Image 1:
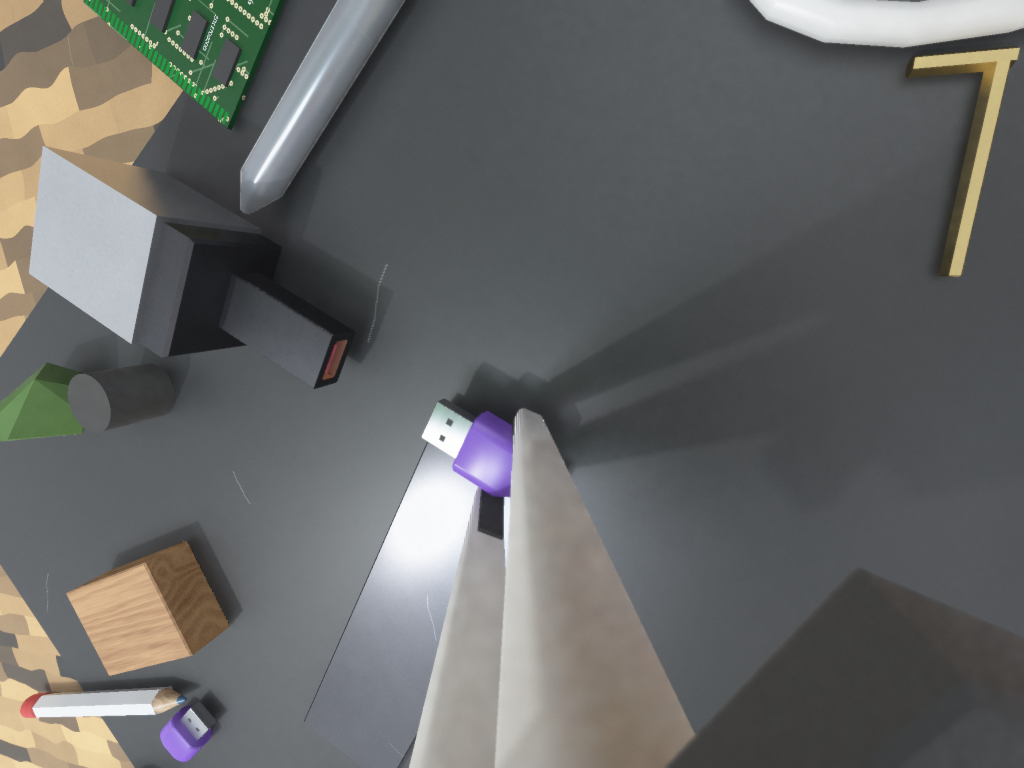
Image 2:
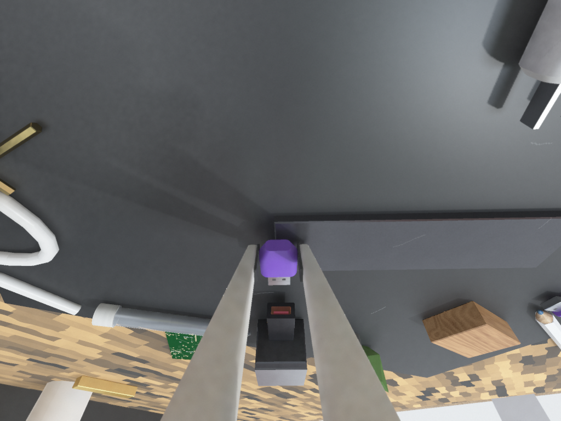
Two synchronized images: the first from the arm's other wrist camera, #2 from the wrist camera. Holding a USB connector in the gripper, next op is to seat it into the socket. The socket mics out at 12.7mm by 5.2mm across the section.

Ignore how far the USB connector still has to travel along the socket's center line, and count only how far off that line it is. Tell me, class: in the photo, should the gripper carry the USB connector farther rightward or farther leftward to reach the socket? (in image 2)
It should carry it farther rightward.
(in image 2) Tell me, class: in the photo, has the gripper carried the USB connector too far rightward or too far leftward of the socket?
It has carried it too far leftward.
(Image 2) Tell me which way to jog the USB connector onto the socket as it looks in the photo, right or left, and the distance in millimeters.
Right, 1.0 millimeters
